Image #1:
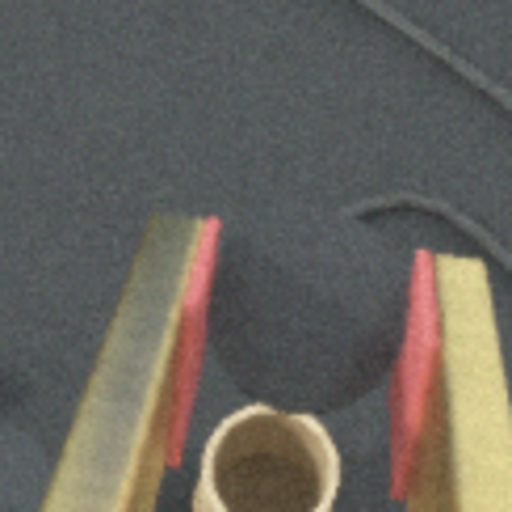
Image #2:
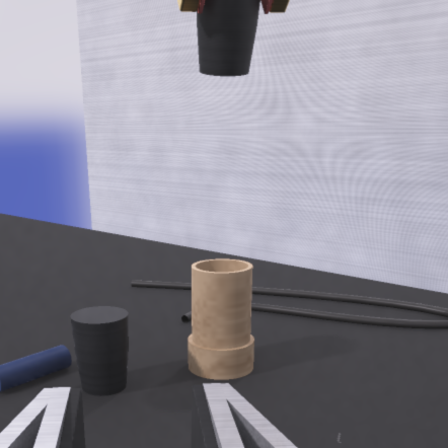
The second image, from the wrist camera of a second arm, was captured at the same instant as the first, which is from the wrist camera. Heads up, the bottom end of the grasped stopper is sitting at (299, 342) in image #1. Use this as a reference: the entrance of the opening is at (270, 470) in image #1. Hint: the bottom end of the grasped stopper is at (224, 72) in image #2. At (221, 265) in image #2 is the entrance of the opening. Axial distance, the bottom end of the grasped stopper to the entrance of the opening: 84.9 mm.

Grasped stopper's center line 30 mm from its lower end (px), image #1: (306, 314)
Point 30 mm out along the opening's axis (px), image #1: (278, 433)
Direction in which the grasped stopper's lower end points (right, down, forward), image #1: [-0.03, 0.20, 0.98]
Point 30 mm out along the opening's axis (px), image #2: (222, 202)
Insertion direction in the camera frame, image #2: [0.02, 0.92, 0.38]
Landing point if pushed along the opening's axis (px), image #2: (221, 265)
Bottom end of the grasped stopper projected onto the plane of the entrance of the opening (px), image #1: (270, 469)
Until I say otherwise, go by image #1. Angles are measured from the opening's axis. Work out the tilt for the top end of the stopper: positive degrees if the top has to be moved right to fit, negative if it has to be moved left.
+2°
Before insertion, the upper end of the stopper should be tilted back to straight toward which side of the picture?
Right
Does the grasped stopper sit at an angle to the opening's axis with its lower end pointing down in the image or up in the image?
Up
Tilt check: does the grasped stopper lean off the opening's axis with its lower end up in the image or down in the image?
Up
